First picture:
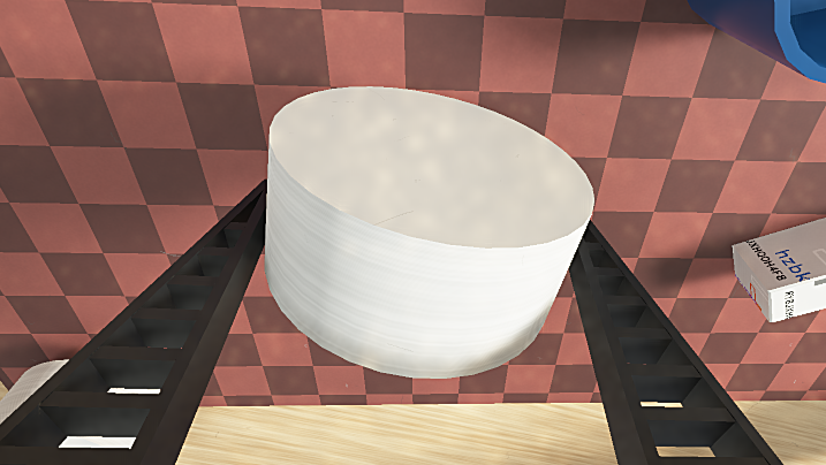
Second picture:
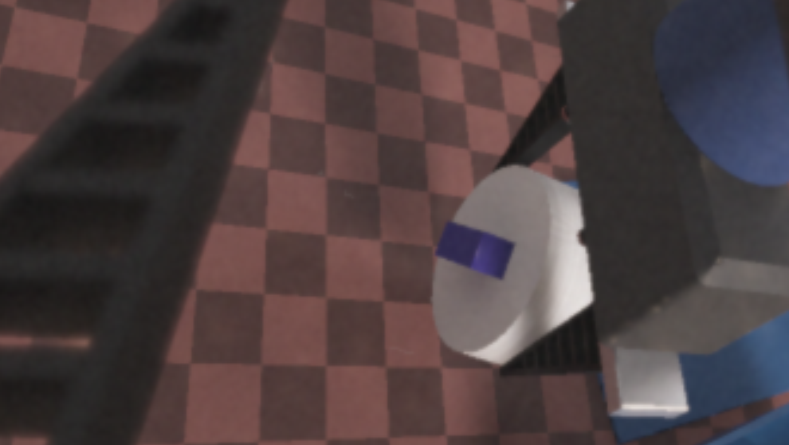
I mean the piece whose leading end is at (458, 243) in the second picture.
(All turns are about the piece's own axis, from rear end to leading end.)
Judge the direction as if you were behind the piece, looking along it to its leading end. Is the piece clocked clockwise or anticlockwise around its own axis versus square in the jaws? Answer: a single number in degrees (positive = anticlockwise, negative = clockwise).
32

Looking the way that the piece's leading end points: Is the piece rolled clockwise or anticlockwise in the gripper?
anticlockwise

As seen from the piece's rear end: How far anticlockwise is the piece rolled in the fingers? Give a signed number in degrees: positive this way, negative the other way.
32

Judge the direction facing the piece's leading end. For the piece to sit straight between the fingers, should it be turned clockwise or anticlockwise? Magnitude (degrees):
anticlockwise, 32 deg

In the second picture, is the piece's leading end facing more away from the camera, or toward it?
toward
